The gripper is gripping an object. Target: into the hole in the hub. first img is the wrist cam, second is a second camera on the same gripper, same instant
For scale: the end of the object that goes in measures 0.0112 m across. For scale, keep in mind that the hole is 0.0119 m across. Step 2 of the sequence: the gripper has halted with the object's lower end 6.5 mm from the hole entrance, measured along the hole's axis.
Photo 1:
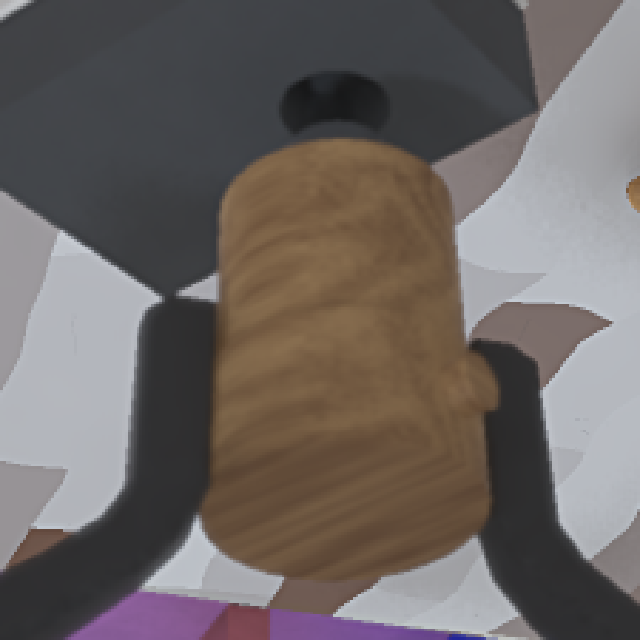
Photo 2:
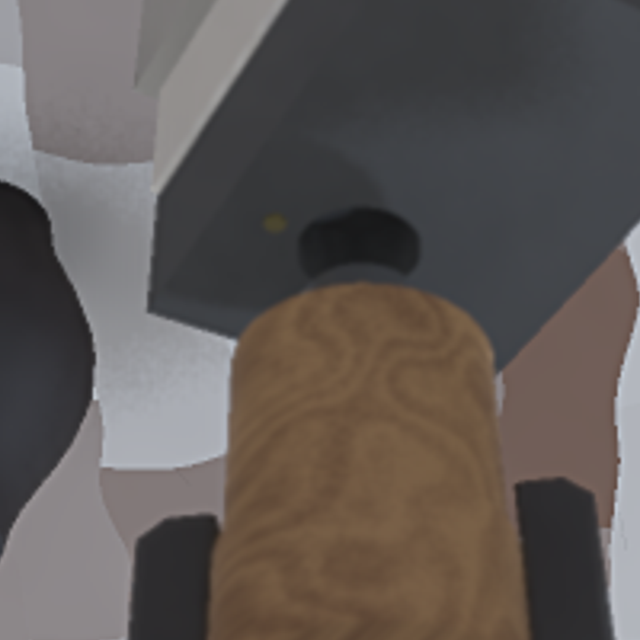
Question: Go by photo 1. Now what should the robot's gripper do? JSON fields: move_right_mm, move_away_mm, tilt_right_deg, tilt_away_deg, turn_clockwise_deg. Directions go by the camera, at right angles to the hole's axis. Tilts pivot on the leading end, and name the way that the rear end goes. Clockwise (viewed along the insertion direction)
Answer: {"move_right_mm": 0.0, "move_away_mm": 0.0, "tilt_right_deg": 0, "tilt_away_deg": 0, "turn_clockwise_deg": 0}
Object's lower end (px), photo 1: (336, 156)
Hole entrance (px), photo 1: (335, 109)
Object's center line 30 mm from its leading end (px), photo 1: (343, 413)
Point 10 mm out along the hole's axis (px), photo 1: (337, 182)
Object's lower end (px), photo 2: (360, 303)
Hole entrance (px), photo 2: (359, 250)
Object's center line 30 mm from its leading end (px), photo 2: (368, 592)
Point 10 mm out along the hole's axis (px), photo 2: (361, 332)
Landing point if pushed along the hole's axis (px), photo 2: (359, 250)
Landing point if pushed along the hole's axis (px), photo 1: (335, 109)
